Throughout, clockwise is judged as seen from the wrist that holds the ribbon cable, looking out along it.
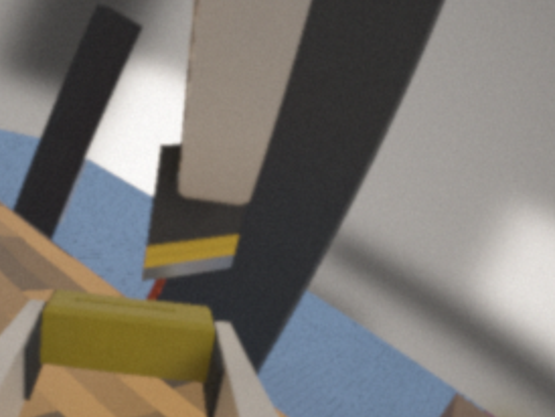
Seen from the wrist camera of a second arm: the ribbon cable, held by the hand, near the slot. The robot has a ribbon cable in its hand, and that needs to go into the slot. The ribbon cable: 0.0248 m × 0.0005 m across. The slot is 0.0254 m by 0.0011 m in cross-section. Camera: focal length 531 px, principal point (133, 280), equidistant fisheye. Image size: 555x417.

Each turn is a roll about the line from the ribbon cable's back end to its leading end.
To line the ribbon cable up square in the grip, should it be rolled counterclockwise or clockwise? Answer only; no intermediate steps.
clockwise
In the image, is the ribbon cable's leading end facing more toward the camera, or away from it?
away
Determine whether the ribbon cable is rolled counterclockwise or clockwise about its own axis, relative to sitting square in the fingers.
counterclockwise
